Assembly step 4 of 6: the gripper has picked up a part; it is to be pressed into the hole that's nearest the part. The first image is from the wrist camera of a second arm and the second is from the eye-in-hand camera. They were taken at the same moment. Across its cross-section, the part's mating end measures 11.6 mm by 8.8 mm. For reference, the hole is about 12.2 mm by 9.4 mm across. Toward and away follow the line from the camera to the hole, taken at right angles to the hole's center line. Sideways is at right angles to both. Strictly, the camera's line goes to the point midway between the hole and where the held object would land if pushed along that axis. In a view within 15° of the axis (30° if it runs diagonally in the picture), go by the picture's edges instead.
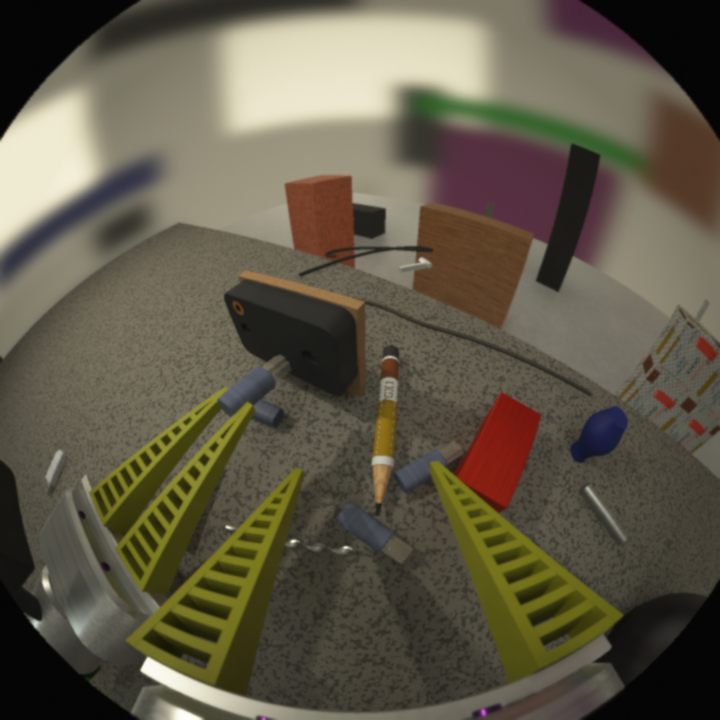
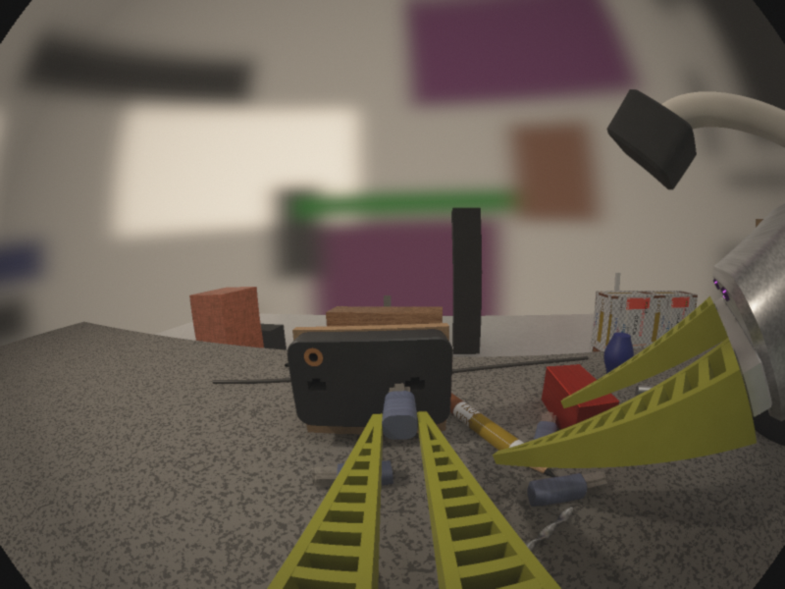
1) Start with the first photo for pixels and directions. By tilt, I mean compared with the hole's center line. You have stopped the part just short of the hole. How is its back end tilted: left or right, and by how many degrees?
Left, 6°
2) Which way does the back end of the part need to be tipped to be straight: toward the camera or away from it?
The back end needs to be tipped away from the camera.
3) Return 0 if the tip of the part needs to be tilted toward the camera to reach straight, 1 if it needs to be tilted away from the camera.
0
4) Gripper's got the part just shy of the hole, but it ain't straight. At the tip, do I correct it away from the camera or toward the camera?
Toward
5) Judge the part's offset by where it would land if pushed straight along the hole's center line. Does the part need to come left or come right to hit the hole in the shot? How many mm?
Right, 9.2 mm
